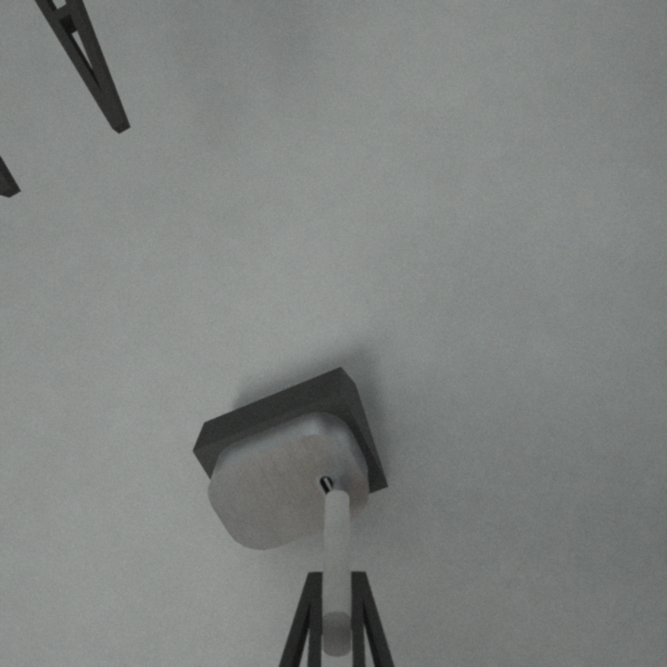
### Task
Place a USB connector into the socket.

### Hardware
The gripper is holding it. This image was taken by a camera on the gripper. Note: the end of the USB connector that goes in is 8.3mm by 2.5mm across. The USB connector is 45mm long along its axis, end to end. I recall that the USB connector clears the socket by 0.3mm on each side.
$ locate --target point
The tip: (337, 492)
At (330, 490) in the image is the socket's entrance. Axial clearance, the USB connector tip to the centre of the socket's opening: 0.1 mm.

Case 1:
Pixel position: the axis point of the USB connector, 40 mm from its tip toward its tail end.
(336, 615)
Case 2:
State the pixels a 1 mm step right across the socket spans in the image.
3.9
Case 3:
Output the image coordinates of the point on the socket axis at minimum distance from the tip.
(330, 490)
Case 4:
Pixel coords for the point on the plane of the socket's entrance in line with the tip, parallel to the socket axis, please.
(337, 491)
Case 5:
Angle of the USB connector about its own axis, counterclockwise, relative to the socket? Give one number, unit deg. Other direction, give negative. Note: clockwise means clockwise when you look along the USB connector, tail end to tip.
-23.6
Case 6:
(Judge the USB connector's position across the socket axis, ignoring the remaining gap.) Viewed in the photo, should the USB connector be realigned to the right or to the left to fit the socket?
Left
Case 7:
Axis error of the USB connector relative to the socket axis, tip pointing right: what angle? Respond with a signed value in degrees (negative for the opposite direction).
0.0
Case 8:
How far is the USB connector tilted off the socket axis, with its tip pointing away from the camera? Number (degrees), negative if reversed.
0.0
